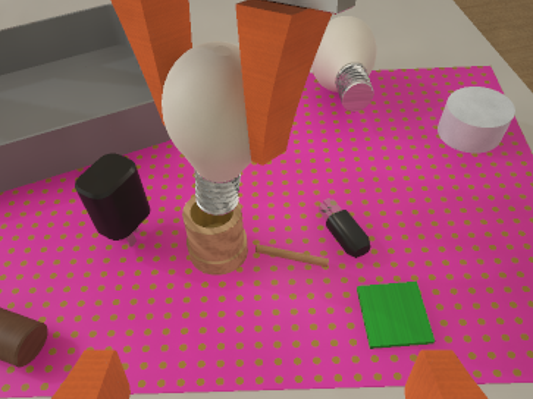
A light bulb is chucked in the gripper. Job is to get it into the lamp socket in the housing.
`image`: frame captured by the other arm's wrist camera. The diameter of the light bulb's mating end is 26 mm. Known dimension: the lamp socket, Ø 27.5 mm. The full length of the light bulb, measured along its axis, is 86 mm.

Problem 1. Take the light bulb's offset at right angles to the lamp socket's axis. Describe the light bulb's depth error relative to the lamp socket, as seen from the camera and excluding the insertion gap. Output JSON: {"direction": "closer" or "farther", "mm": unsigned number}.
{"direction": "closer", "mm": 4.1}
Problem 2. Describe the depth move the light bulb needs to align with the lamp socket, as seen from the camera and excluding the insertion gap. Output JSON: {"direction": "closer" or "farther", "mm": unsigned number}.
{"direction": "farther", "mm": 4.1}
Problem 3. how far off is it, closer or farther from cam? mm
closer, 4.1 mm
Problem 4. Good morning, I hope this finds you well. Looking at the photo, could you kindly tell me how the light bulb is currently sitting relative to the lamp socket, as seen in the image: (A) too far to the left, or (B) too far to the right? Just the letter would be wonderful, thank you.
B
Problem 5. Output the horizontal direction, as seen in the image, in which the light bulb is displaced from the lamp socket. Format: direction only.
right
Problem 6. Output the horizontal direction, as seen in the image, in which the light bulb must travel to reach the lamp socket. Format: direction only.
left
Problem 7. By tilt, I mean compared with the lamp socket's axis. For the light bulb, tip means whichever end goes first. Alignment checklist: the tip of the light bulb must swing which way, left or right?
right
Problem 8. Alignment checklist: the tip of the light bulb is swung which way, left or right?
left
